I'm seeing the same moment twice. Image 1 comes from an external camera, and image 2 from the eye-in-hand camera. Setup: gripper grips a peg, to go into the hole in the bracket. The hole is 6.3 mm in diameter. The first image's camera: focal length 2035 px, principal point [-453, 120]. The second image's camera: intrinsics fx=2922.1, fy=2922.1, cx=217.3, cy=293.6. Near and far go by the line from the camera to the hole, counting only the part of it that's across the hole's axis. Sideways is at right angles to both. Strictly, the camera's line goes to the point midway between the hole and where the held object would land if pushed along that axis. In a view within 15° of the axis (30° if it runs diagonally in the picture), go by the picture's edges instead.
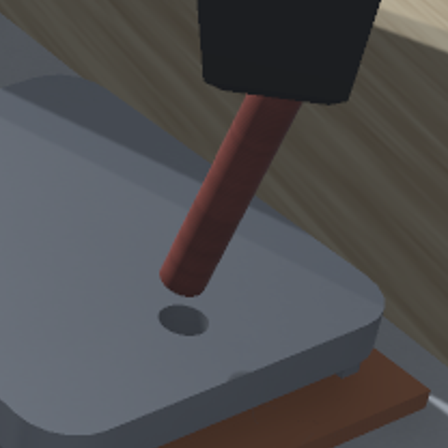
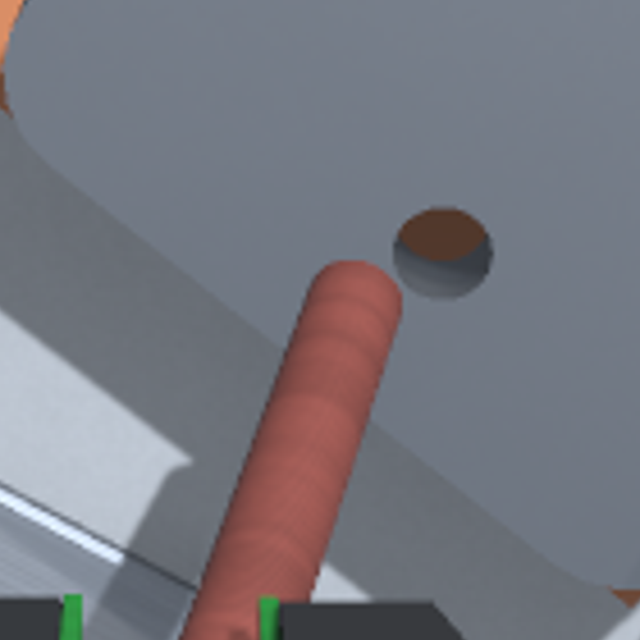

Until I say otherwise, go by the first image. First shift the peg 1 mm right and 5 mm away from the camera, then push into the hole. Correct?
No. Swing the peg's rear end 10 deg left and 10 deg away from the camera, pivoting on its tip. Then make that move, and slide it straight in.
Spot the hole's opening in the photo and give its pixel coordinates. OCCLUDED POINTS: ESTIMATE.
[183, 320]
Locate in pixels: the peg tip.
[180, 282]
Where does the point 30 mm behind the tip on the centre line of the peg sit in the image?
[265, 115]
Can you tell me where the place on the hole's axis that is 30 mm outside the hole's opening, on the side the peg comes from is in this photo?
[224, 125]
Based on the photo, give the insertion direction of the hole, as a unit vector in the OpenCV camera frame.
[0.01, 0.83, 0.55]
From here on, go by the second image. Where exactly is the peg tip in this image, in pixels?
[357, 294]
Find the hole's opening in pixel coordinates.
[442, 254]
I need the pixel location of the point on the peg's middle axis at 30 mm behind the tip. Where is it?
[249, 607]
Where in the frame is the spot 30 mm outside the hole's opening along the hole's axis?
[443, 462]
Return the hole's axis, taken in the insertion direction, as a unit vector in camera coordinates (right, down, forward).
[0.07, -0.38, 0.92]
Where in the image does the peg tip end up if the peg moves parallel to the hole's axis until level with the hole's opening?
[361, 236]
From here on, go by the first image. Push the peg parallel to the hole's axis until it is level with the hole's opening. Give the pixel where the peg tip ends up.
[168, 341]
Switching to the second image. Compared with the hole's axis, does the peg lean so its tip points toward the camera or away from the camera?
Toward
